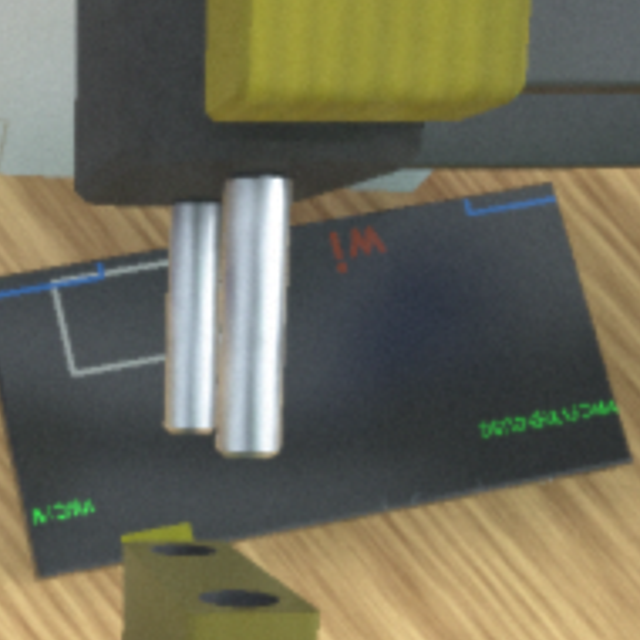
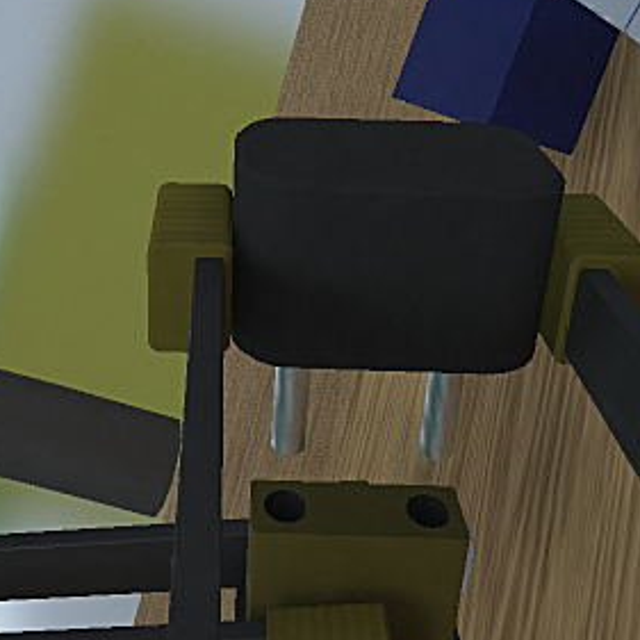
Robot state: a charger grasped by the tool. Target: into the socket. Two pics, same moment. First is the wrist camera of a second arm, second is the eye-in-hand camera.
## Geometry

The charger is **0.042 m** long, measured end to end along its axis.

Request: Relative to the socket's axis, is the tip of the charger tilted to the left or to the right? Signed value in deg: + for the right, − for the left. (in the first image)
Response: -0.3
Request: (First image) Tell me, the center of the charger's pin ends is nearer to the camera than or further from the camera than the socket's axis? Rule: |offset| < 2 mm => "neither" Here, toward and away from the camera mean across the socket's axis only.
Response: neither
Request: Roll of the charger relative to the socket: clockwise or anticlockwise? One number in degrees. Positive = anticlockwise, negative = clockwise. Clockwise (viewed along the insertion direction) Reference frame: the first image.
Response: 0.0
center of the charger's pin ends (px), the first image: (215, 442)
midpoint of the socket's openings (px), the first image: (208, 572)
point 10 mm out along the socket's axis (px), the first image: (212, 444)
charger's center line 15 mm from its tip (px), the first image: (222, 242)
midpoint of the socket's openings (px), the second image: (356, 508)
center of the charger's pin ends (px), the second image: (361, 448)
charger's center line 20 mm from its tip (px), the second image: (375, 317)
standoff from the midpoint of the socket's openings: 10.2 mm
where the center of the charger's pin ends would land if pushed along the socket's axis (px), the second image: (355, 509)
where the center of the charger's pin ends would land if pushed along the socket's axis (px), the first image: (212, 572)
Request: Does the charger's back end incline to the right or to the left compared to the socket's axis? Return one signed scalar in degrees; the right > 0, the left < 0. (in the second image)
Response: 0.2
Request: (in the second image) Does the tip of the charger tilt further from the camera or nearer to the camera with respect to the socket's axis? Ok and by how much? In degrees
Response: further, 0.3°
